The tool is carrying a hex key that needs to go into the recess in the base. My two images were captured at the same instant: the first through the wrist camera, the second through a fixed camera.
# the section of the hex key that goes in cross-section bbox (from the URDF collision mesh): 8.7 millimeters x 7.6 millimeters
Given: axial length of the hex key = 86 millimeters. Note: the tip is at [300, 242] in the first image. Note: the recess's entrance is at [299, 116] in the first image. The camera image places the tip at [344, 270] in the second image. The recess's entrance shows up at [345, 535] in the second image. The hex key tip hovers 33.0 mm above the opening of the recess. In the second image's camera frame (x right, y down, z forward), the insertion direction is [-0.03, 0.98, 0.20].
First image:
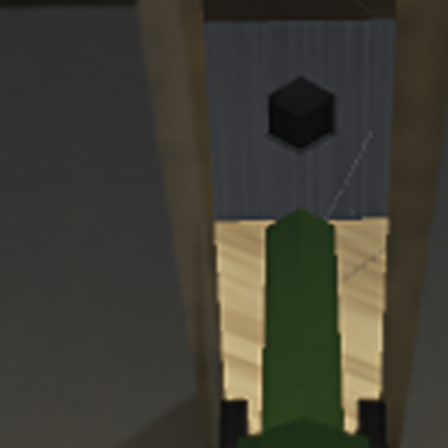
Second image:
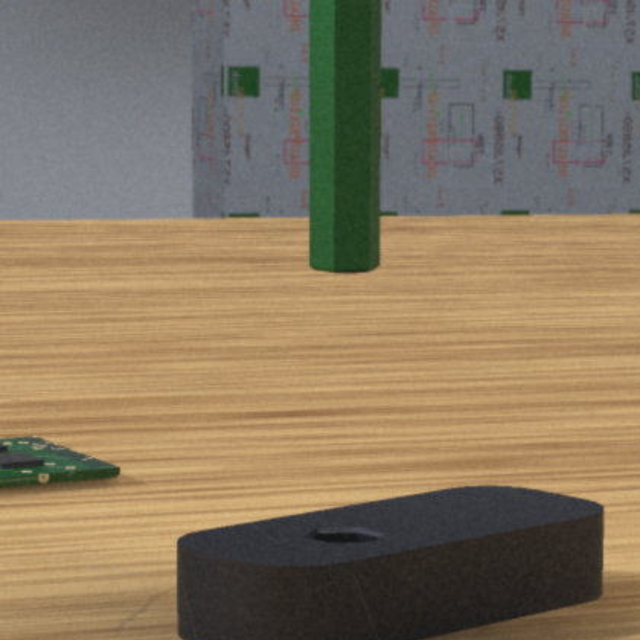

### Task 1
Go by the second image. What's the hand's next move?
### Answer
It's lined up and straight, so slide it straight in.
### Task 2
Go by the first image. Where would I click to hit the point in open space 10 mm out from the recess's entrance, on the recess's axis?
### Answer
[299, 150]
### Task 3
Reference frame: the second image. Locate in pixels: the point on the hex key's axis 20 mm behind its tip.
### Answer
[345, 104]
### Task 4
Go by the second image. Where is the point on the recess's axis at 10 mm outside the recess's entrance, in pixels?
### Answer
[345, 456]
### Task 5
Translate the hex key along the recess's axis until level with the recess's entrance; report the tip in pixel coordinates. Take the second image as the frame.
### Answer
[343, 535]
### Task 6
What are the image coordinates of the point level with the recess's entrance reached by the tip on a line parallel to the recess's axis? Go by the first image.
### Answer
[299, 117]
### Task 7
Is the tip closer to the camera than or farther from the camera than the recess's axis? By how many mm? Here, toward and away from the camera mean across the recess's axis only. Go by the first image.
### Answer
0.2 mm farther
